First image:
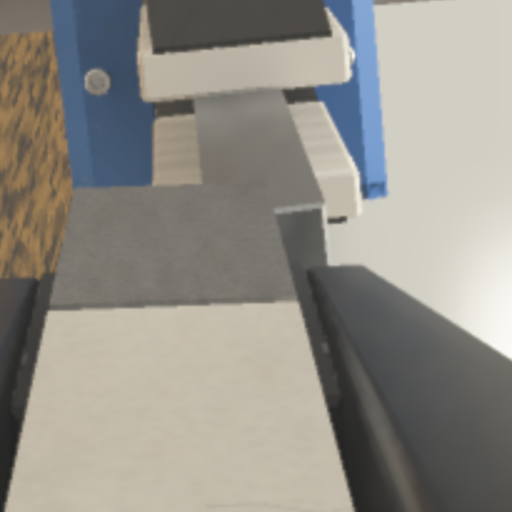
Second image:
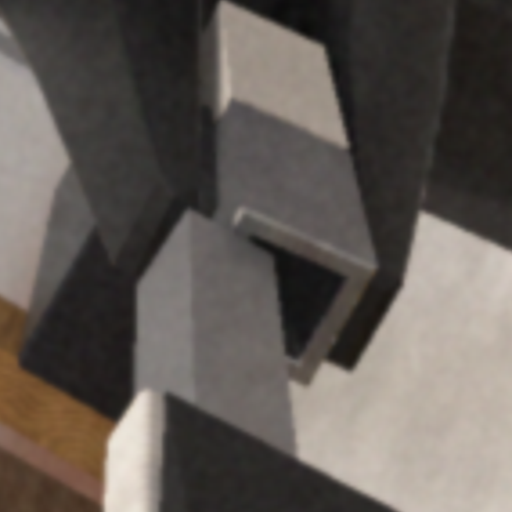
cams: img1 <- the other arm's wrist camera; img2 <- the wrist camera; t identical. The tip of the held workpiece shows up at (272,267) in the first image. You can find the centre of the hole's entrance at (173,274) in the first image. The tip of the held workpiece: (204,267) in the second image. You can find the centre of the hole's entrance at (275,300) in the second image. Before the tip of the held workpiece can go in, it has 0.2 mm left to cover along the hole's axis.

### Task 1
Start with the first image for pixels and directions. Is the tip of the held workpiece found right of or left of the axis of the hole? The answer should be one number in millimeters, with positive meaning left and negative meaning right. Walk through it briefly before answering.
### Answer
Tip at (272,267), hole at (173,274)
Gap along the axis ≈ 0.2 mm
Pushed straight in, it lands at (272,268)
Its miss has a component of 98.9 px right
Scale that way ≈ 13.93 px/mm
Offset = 98.9 / 13.93 = 7.1 mm
Answer: -7.1

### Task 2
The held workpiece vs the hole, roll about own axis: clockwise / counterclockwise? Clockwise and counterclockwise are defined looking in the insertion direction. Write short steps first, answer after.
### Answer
Across its tip, its midline runs from (212,275) to (332,260)
Matched to the hole, that would run from (212,270) to (332,265)
So it's rolled about 5° clockwise
Answer: clockwise

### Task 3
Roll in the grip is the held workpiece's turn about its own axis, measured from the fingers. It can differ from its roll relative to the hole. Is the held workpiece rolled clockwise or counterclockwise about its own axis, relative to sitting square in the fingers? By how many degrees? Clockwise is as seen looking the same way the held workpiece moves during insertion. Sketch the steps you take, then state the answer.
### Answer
Across its tip, its midline runs from (212,275) to (332,260)
Square in the fingers, that would run from (212,274) to (332,261)
So it's rolled about 1° clockwise
Answer: 1° clockwise
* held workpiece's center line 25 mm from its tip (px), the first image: (251,177)
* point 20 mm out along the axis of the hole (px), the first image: (171,198)
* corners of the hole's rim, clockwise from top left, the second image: (252,236), (346,278), (298,362), (205,321)
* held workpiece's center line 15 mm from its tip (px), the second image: (209,360)
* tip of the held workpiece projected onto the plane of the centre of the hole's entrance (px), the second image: (204,267)

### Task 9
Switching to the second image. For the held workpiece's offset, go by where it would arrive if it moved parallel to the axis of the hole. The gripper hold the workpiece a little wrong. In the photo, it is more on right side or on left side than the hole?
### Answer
Left side
